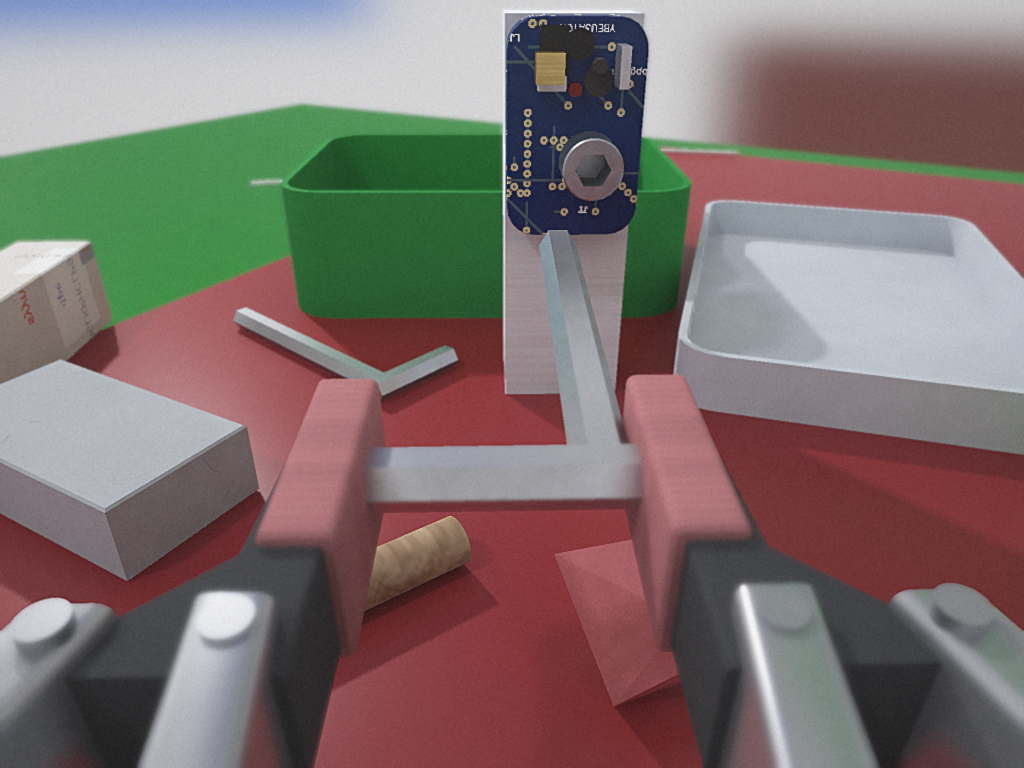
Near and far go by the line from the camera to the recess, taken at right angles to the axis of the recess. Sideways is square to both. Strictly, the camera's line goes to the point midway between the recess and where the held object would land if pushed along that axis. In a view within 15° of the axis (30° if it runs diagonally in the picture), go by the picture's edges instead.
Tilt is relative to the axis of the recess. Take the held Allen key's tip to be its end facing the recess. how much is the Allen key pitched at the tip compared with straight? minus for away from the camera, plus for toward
+1.7°
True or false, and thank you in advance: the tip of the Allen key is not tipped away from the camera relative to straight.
True
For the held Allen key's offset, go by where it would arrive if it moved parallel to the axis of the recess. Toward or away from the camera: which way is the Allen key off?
Away from the camera
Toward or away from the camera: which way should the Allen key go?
Toward the camera
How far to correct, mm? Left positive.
-14 mm
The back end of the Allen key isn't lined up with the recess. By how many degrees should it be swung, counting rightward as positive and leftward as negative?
+1.6°
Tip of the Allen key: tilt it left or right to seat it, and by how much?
Left by 1.6°
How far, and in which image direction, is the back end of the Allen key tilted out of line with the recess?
1.6° to the left
